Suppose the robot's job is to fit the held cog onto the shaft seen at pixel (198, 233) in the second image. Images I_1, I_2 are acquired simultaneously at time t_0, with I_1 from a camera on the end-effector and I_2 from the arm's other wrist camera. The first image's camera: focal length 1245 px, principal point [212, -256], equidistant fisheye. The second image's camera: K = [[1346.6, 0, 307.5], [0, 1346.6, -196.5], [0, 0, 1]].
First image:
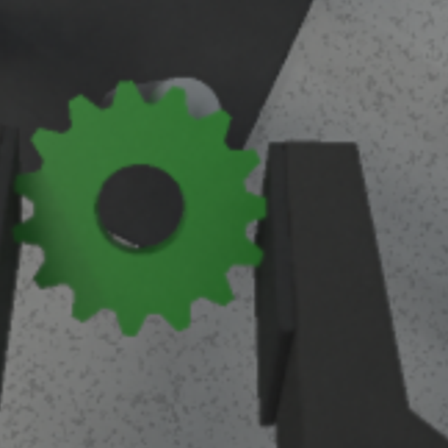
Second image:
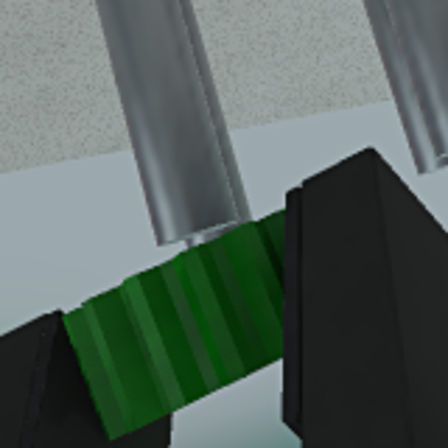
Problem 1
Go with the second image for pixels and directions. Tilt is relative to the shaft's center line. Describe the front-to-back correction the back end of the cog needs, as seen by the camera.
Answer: Leaning away from the camera
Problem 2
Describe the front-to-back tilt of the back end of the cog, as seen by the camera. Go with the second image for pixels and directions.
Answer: Leaning toward the camera
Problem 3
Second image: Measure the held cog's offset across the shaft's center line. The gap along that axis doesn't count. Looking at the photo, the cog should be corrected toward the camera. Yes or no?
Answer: No
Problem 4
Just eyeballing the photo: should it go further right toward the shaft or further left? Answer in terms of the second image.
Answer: It should go further right.
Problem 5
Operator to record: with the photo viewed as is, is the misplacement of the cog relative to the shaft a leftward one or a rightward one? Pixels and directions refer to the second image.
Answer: Leftward
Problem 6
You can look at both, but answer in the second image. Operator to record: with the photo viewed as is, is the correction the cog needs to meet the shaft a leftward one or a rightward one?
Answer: Rightward
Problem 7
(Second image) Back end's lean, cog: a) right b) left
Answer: a
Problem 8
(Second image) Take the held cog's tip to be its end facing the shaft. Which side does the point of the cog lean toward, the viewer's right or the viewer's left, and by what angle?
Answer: The viewer's left, 7°
